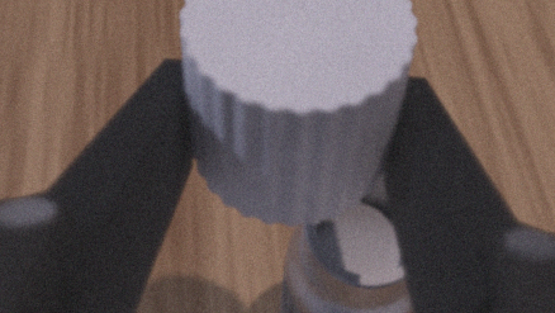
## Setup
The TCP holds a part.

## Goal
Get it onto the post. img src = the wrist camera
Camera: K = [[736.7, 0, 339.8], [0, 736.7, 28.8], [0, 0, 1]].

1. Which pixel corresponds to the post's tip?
(368, 223)
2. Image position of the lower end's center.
(291, 137)
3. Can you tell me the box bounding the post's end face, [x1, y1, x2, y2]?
[306, 167, 429, 285]
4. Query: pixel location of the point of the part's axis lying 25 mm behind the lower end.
(299, 33)
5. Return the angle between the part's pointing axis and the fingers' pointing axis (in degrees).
56°
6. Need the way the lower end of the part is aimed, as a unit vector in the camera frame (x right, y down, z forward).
[-0.09, 0.68, 0.73]
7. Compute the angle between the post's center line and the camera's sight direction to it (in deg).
25°
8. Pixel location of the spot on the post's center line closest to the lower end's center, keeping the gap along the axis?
(393, 140)
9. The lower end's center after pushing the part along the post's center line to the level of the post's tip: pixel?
(283, 221)
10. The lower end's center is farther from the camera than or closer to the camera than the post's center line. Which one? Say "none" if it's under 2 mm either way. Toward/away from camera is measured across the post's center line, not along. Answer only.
Closer
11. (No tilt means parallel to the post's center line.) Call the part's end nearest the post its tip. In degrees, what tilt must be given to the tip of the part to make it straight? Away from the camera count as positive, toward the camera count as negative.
+5°
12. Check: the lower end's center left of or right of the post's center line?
Left
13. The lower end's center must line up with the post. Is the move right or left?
Right
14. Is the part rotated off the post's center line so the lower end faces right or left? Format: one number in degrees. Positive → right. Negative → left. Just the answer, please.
1
